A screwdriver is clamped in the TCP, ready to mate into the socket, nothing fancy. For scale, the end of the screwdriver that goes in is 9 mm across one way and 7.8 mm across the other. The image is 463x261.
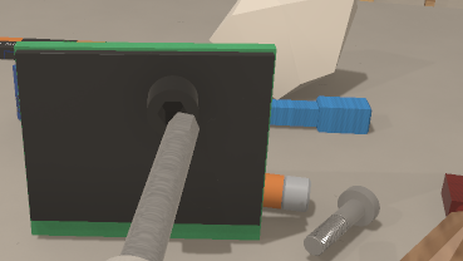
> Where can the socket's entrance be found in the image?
[172, 113]

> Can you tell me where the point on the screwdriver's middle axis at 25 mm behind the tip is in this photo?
[169, 171]

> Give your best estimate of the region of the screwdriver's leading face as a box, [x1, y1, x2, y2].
[171, 113, 197, 135]

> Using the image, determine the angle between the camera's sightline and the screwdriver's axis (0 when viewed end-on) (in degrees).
29.9

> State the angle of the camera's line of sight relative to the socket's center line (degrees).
25.3

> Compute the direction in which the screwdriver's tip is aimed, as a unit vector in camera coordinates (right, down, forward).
[0.21, -0.48, 0.85]

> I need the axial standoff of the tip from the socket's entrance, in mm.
23

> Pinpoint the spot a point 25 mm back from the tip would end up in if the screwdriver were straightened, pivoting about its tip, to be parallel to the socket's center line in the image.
[185, 168]

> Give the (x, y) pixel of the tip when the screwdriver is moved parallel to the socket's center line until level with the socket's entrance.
[183, 91]

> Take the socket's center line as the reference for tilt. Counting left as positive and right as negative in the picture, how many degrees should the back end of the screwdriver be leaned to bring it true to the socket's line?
-9.4°

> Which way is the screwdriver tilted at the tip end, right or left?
Right

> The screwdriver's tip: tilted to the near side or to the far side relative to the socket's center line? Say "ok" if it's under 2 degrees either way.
near side

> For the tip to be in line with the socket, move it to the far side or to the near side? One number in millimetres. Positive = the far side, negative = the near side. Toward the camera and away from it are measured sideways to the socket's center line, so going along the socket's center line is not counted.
8

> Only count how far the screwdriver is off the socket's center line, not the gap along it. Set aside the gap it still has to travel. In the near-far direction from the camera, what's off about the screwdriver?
It's too near the camera.

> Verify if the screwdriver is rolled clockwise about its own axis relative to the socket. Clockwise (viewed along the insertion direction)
yes

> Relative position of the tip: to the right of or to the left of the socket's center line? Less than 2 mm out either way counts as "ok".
right

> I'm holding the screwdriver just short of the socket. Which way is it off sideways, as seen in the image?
Right.

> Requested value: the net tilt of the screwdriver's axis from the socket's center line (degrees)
9.7
